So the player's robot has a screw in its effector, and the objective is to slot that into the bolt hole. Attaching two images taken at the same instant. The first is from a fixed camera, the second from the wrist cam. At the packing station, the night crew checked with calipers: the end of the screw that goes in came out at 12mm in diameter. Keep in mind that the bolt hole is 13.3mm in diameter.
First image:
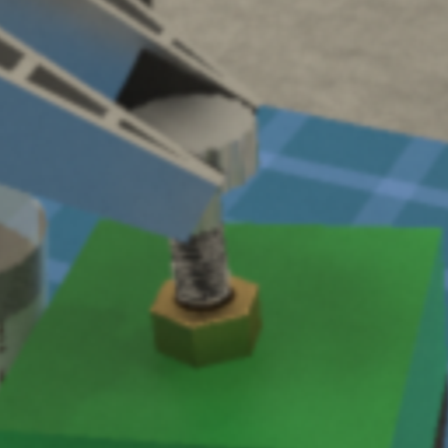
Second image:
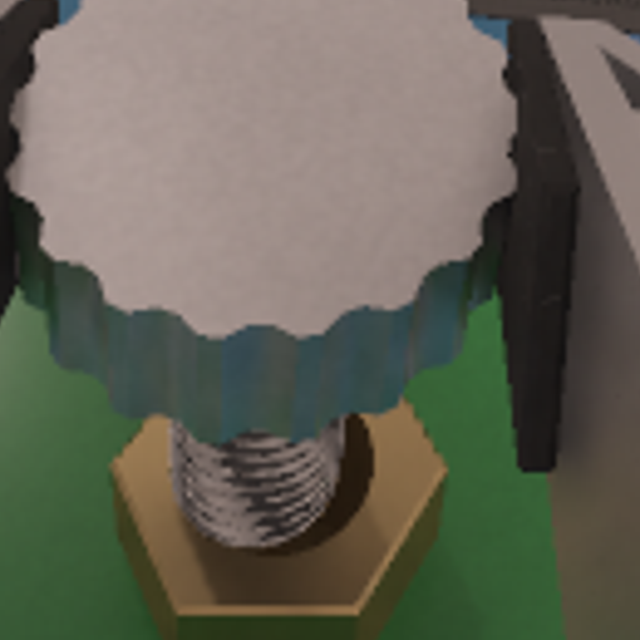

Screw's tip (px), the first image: [202, 291]
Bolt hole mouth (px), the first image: [204, 296]
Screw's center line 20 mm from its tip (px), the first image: [194, 209]
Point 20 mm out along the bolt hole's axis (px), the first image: [195, 213]
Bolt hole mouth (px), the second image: [281, 463]
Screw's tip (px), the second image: [256, 471]
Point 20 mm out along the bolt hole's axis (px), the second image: [284, 306]
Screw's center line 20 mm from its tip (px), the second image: [263, 311]
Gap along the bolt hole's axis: 0.0003 m
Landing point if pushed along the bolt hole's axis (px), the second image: [256, 472]
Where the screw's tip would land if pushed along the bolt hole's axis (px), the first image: [202, 292]
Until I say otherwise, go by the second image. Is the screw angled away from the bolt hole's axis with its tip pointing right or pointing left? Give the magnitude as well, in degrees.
1° left
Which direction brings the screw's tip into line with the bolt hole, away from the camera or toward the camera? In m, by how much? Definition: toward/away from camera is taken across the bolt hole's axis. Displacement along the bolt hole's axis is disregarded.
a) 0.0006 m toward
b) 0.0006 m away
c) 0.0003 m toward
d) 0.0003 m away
b
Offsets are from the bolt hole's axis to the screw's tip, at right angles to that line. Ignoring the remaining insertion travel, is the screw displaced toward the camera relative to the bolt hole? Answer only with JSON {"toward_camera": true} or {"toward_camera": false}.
{"toward_camera": true}
